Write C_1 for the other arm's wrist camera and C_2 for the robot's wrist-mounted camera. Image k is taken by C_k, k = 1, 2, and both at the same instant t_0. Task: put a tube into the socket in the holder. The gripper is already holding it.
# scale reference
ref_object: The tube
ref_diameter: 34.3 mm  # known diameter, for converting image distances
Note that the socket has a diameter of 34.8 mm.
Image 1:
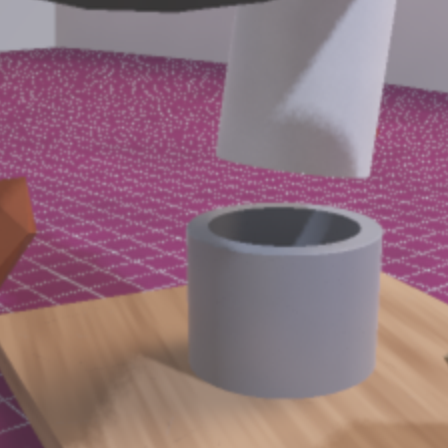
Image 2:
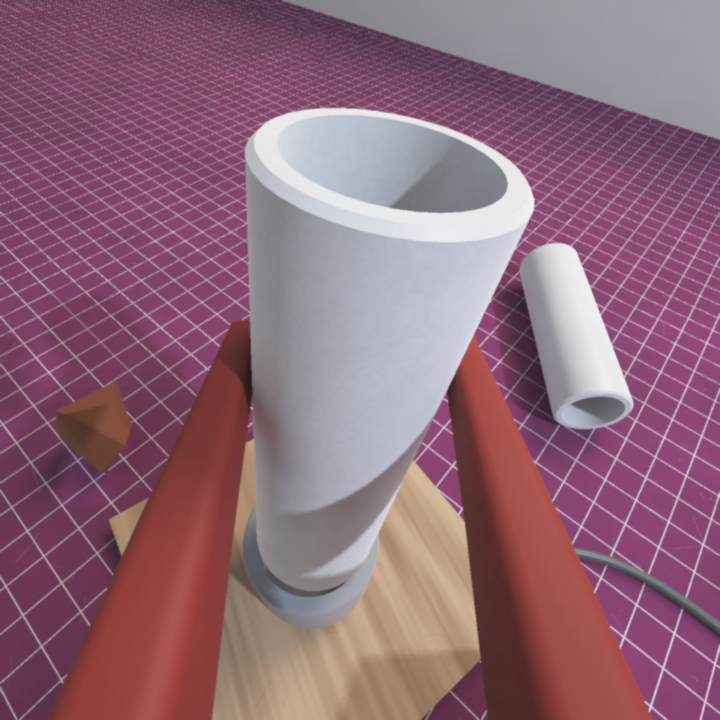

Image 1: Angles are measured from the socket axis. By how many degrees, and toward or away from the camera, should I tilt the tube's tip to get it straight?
5 degrees, away from the camera.

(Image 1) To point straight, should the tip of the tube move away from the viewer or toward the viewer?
away

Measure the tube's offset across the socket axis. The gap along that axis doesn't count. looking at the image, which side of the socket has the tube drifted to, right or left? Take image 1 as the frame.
right

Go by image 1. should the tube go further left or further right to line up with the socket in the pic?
further left

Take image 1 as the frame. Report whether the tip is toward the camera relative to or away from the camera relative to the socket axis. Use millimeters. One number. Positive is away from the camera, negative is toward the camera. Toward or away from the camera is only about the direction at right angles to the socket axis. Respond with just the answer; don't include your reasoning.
-1

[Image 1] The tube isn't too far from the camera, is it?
No, it isn't.
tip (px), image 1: (292, 164)
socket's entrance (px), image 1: (284, 225)
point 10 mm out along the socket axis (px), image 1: (285, 182)
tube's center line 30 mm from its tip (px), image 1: (312, 29)
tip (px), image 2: (315, 528)
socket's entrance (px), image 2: (311, 537)
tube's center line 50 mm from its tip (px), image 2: (334, 434)
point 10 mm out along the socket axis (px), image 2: (310, 528)
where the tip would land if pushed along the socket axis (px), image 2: (316, 541)
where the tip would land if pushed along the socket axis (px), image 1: (290, 227)

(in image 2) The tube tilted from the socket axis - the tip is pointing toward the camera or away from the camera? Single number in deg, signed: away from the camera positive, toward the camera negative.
-5

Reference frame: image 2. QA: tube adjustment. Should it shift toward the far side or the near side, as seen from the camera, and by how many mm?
Far side, 1 mm

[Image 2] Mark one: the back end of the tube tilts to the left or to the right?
right

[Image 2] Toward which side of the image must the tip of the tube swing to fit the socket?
Right
